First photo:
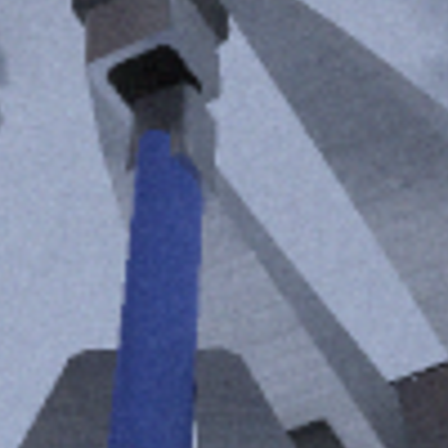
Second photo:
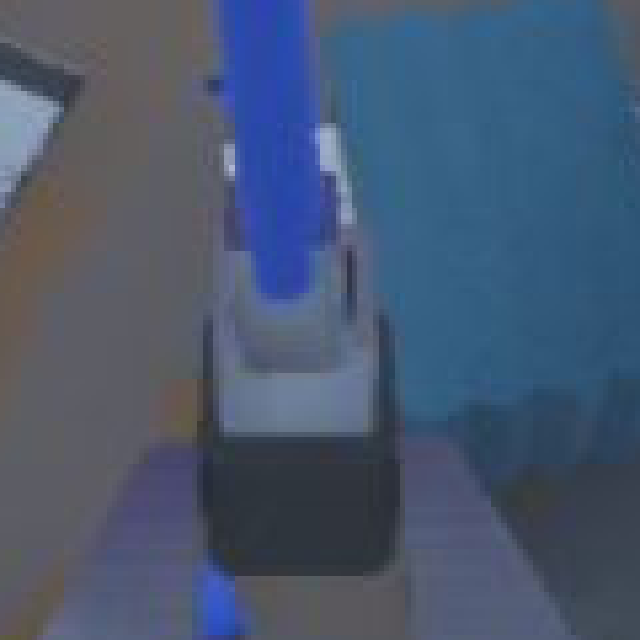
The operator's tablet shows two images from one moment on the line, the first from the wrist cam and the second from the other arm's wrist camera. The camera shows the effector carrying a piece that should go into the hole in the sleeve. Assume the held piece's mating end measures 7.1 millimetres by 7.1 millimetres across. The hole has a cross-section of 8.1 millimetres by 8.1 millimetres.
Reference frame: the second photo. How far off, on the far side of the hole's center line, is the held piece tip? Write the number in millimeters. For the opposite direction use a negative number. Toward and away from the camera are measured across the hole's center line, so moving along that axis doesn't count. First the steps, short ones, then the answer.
The second photo: tip at (294, 333), hole at (295, 285)
The first photo: tip at (175, 114), hole at (153, 81)
Let g be the gap along the axis, d the offset away from the second photo's camera, and s the offset to the right in the second photo
s ≈ -0.1 mm
In the second photo it looks -3.1 mm out along the axis: 0.66 g + 0.75 d = -3.1
In the first photo it looks 3.4 mm out along the axis: 0.66 g - 0.66 d - 0.36 s = 3.4
Solving: g = 0.5 mm, d = -4.6 mm
So: -4.6
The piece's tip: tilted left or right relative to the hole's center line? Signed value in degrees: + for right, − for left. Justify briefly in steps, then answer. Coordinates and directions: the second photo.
Tip at (294, 333)
20 mm back along its center line: (269, 91)
If it were straight, that would be at (288, 107)
The difference has a component of 18.0 px left
At about 16.9 px/mm, that's 18.0 / 16.9 = 1.1 mm
Its tail end leans asin(1.1 / 20) = 3° that way, so its tip points right
So: 3
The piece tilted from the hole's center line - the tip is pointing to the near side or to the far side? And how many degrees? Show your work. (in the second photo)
If it were straight, the piece would be seen about 40° from end-on
It's seen about 44° from end-on
Its tail end leans 44 - 40 = 4° to the far side, so its tip points to the near side
So: Near side, 4°
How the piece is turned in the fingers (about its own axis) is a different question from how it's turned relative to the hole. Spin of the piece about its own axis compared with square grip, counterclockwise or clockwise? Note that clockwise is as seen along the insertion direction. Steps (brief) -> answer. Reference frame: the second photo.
Across its tip, its midline runs from (240, 335) to (348, 332)
Square in the fingers, that would run from (247, 316) to (342, 351)
So it's rolled about 28° counterclockwise
So: Counterclockwise
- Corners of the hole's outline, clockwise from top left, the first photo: (99, 70), (169, 39), (207, 92), (139, 121)
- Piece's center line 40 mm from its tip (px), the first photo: (151, 441)
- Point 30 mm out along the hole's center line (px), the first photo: (162, 316)
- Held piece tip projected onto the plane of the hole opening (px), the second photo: (294, 339)
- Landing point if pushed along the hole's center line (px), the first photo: (174, 110)
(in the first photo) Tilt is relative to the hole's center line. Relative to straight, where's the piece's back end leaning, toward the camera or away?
It's leaning toward the camera.
